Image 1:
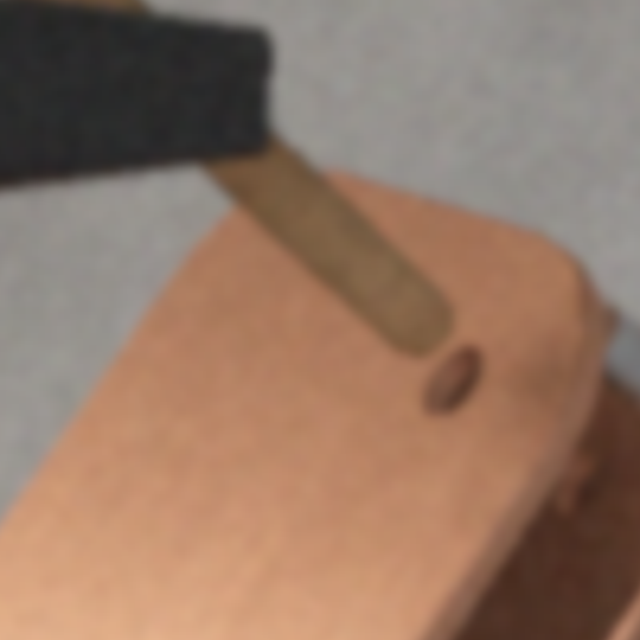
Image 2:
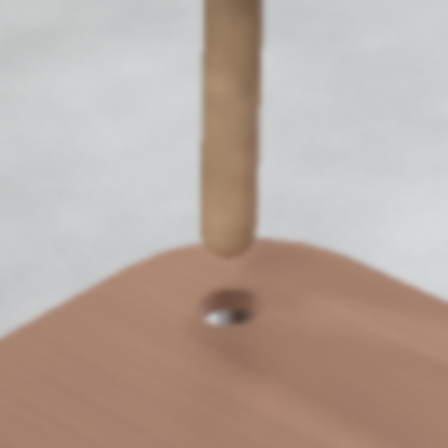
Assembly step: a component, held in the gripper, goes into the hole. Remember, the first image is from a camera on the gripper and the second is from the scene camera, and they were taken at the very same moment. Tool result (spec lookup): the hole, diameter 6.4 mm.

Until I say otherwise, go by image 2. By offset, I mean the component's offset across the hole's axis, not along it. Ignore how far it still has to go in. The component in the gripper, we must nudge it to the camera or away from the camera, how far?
To the camera, 2.3 mm.
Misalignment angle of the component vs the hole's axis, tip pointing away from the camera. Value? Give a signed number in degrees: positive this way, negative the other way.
-10
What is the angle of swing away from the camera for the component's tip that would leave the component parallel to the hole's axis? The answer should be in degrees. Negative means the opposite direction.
10
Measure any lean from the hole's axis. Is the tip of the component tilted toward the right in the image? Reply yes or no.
no
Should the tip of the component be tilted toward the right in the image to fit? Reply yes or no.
yes
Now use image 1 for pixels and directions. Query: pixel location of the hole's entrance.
(452, 381)
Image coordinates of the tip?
(437, 338)
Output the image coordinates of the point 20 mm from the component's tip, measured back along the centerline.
(279, 189)
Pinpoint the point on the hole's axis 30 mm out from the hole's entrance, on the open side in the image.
(162, 163)
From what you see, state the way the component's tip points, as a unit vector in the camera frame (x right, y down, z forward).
[0.58, 0.62, 0.53]
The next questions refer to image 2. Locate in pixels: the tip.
(227, 255)
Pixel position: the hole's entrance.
(230, 306)
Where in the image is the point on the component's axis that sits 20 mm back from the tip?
(232, 55)
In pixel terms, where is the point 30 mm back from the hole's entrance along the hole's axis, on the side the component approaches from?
(209, 24)
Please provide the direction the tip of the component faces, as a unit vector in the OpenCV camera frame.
[-0.04, 0.94, 0.35]
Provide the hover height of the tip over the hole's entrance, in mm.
4.3 mm
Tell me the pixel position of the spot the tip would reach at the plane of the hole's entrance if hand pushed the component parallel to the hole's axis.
(230, 293)
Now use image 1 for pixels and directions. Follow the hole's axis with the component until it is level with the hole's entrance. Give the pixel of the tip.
(476, 368)
